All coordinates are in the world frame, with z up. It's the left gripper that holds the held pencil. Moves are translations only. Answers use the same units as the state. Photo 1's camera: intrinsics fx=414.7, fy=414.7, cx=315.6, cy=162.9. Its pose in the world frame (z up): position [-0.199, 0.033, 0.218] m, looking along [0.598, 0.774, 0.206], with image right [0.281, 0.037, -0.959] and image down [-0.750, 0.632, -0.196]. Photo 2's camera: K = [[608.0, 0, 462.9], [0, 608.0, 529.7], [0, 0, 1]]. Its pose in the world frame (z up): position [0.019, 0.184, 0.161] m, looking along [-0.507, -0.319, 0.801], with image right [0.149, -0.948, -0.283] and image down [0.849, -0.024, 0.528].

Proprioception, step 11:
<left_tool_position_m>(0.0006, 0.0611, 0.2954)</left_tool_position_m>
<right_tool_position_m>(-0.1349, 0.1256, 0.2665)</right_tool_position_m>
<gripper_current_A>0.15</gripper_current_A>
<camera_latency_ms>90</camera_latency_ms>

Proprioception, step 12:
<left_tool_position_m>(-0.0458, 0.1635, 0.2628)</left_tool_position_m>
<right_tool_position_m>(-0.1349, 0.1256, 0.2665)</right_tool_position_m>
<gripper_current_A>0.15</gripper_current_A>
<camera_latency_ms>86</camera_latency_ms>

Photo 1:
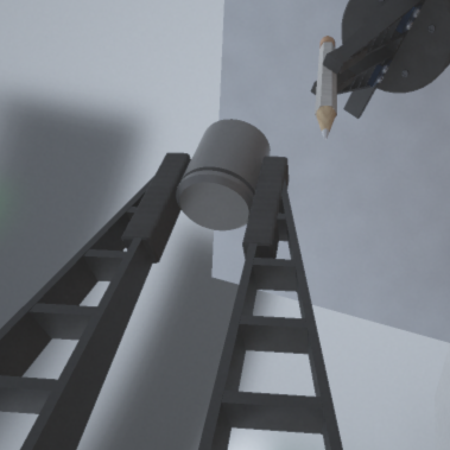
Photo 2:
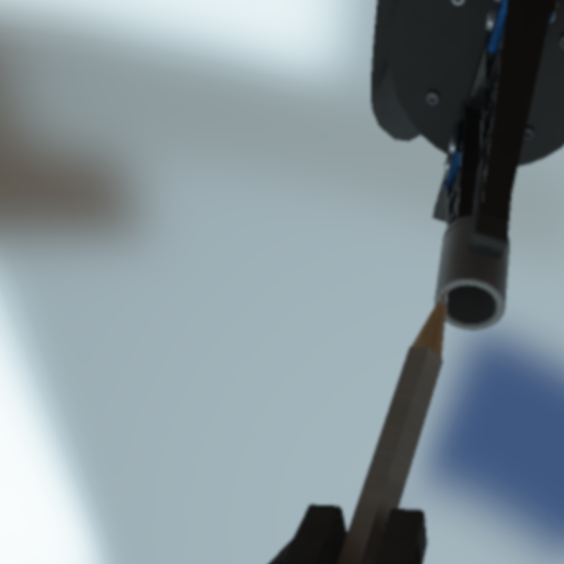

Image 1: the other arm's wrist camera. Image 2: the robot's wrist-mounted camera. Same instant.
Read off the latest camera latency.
86 ms

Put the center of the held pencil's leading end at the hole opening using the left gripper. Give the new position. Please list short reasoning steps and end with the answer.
Now at (-0.0458, 0.1635, 0.2628)
Move by (-0.0243, -0.0164, 0.0211)
x: -0.0458 - 0.0243 = -0.0701
y: 0.1635 - 0.0164 = 0.1471
z: 0.2628 + 0.0211 = 0.2839
Final answer: (-0.0701, 0.1471, 0.2839)

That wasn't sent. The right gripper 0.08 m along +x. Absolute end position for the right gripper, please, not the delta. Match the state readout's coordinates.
(-0.0549, 0.1256, 0.2665)
